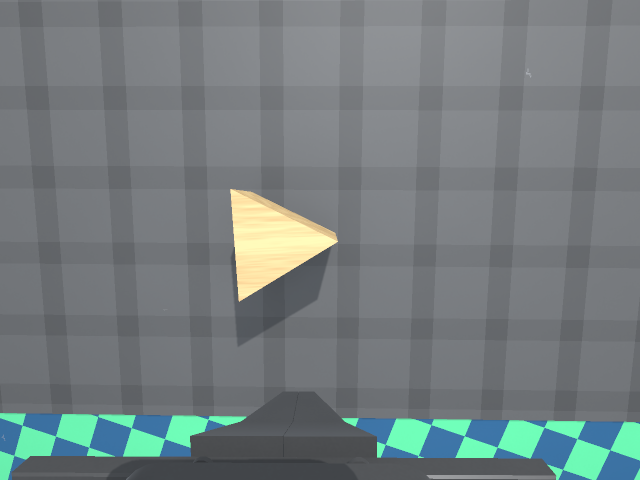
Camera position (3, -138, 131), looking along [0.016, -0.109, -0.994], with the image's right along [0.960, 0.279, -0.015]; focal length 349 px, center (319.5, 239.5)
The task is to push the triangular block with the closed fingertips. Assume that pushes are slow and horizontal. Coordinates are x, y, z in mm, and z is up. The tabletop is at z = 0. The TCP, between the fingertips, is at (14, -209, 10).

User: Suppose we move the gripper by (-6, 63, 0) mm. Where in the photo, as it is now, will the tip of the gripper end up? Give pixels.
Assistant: (331, 226)

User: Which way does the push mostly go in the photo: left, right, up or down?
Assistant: up

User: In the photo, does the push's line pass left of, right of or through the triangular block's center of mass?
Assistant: Right of it

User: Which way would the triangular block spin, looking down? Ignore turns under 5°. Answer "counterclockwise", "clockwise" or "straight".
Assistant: counterclockwise
